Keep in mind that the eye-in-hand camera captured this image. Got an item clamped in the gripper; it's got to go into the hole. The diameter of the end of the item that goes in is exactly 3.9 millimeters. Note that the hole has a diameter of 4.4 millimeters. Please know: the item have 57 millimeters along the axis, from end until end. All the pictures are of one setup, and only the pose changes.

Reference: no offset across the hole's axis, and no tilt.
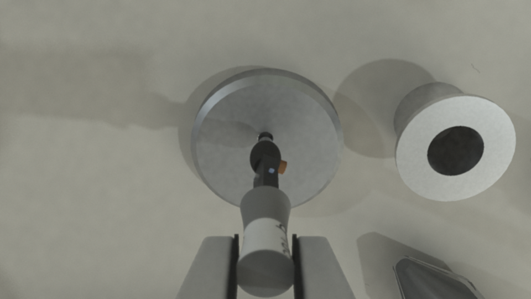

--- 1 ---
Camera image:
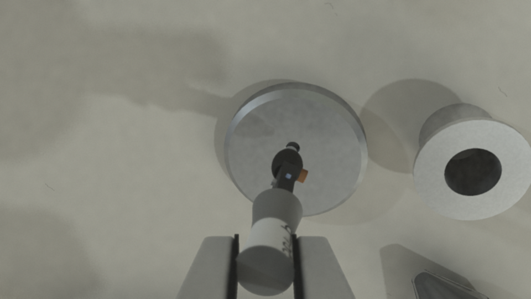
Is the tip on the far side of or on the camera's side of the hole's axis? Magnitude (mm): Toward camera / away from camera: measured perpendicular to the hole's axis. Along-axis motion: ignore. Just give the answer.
Camera's side, 4.1 mm
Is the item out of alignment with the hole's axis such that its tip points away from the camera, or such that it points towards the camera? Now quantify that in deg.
Away, 3°
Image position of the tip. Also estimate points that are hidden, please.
[290, 151]
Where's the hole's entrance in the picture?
[292, 148]
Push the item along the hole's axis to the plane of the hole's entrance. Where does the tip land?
[293, 136]
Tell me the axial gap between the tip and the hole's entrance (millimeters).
10.4 mm

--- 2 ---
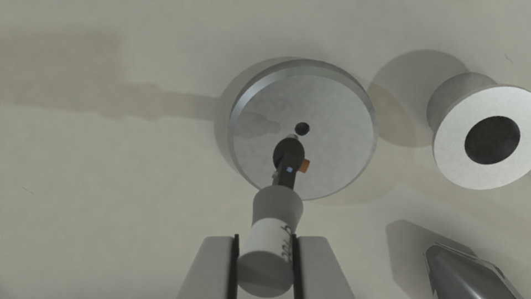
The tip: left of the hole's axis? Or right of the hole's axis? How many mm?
Left, 3.3 mm
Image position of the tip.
[292, 139]
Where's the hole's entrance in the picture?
[302, 129]
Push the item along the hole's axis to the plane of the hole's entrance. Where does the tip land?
[291, 129]
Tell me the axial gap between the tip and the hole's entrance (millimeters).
6.3 mm

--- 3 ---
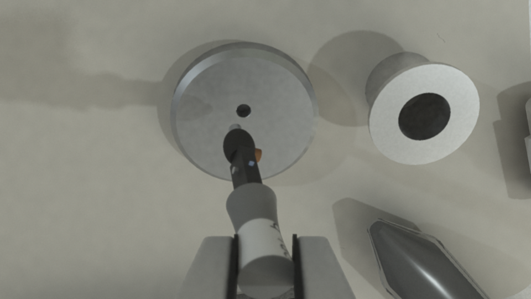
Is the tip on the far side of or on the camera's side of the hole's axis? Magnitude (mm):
Far side, 0.2 mm
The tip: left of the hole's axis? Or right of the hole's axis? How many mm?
Left, 2.8 mm
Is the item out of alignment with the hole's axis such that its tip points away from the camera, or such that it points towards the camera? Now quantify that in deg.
Towards, 3°
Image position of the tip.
[235, 129]
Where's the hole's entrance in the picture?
[243, 111]
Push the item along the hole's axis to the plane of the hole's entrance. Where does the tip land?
[234, 112]
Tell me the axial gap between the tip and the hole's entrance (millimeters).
11.3 mm
